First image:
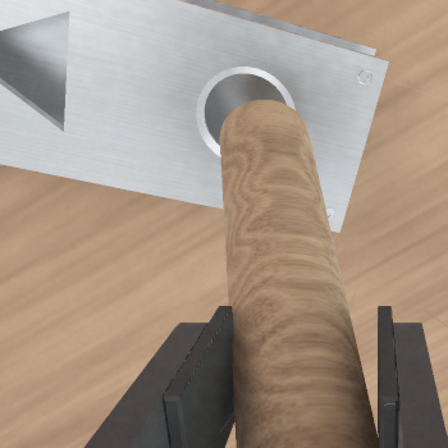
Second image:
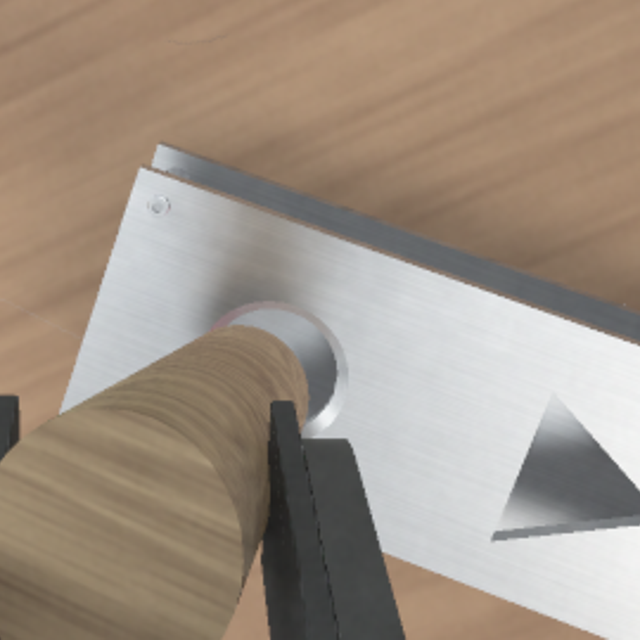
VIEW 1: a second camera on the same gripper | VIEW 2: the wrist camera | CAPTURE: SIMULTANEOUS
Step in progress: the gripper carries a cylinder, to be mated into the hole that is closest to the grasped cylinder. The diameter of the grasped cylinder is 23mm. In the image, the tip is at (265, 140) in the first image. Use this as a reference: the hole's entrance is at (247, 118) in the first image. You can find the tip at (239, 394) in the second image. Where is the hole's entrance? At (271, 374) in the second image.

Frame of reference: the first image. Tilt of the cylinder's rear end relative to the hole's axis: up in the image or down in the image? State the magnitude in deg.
down, 16°
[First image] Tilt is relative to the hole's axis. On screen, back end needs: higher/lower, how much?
Higher, 16°
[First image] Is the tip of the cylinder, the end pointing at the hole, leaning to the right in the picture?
No
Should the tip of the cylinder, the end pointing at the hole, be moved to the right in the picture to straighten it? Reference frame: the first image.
Yes
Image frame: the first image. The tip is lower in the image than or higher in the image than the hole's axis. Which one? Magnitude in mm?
lower, 2 mm
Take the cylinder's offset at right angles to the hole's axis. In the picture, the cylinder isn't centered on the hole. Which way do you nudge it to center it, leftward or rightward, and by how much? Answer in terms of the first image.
Leftward, 5 mm
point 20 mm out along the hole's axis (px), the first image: (246, 139)
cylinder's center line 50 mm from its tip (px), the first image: (284, 274)
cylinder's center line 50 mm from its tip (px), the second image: (194, 447)
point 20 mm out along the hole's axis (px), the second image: (263, 423)
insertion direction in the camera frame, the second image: [0.16, -0.14, 0.98]
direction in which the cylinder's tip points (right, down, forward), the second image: [0.18, 0.15, 0.97]
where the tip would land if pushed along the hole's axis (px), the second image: (247, 361)
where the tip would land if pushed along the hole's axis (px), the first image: (264, 125)
